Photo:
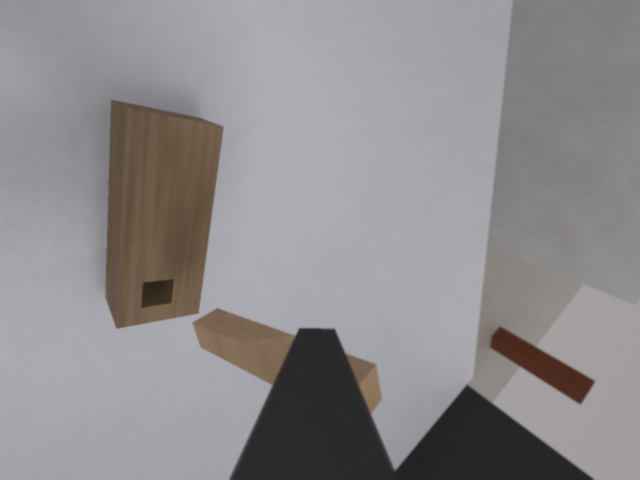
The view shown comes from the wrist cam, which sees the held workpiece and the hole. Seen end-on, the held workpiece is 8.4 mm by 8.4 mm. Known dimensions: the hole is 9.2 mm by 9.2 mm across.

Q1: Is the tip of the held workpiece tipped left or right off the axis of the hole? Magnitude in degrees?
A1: Left, 16°
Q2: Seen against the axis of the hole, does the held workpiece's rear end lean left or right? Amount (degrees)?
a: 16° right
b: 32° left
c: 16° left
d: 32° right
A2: a
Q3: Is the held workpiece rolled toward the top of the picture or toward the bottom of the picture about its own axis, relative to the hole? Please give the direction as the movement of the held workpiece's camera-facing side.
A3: Down
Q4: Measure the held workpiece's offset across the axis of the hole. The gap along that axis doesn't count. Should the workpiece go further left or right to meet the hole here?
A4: left
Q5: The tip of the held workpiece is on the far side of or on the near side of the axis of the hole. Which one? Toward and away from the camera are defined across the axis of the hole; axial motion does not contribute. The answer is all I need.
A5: Far side
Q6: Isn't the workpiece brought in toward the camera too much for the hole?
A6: No
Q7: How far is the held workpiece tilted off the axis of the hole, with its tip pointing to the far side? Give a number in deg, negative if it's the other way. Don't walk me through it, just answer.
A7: 13
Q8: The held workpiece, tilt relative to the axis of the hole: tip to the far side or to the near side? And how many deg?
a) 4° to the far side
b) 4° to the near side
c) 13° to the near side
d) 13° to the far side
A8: d
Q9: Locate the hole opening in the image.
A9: [157, 293]
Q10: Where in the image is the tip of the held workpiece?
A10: [209, 327]
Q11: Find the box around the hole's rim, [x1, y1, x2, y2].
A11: [141, 278, 173, 307]
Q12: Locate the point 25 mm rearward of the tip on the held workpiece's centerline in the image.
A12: [263, 351]
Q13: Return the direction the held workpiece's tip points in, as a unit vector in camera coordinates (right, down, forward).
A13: [-0.75, -0.06, 0.66]
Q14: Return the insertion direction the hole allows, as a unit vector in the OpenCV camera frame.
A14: [-0.62, -0.39, 0.68]
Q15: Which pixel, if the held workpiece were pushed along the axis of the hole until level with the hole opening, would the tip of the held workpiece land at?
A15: [183, 290]
